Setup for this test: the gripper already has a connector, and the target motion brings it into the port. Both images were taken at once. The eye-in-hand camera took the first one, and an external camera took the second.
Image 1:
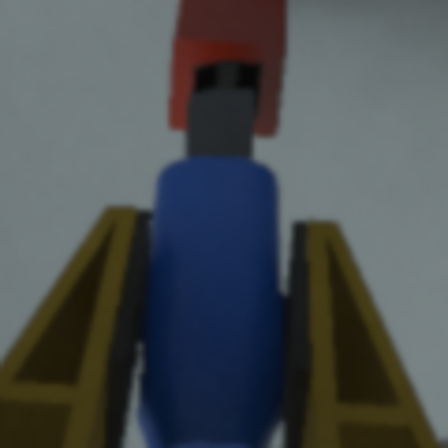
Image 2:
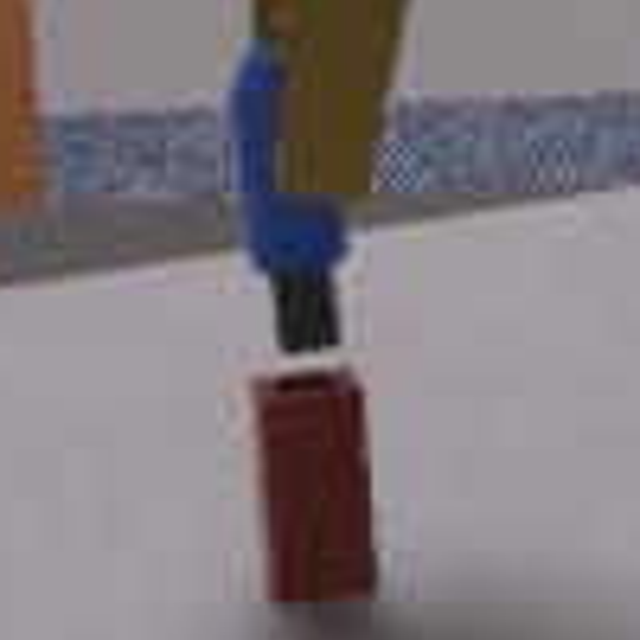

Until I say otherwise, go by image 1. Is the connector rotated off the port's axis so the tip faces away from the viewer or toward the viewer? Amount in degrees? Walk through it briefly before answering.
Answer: If it were straight, the connector would be seen about 42° from end-on
It's seen about 45° from end-on
Its back end leans 45 - 42 = 3° away from the viewer, so its tip points toward the viewer
So: toward, 3°

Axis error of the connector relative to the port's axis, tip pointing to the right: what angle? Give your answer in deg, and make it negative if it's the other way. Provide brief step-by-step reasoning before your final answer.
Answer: Tip at (218, 113)
30 mm back along its center line: (212, 353)
If it were straight, that would be at (196, 342)
The difference has a component of 17.0 px to the right
At about 10.89 px/mm, that's 17.0 / 10.89 = 1.6 mm
Its back end leans asin(1.6 / 30) = 3° that way, so its tip points to the left
So: -3

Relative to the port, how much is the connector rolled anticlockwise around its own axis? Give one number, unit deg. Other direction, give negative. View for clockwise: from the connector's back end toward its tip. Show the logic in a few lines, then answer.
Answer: Across its tip, its midline runs from (186, 112) to (250, 114)
Matched to the port, that would run from (186, 112) to (250, 114)
So it's rolled about 0°
So: 0

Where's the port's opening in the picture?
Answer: (226, 89)

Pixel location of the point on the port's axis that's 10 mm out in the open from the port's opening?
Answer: (220, 150)

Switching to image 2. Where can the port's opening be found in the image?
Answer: (305, 383)

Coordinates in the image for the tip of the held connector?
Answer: (308, 344)

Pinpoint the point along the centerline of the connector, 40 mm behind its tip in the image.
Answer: (274, 59)

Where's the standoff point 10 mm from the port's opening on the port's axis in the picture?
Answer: (299, 311)

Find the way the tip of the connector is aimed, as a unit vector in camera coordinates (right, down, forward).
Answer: [0.09, 0.97, 0.21]

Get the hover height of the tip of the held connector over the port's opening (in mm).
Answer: 5.2 mm

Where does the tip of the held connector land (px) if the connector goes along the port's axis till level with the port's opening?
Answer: (311, 381)

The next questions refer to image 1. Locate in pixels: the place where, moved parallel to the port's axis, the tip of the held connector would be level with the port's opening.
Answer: (221, 83)
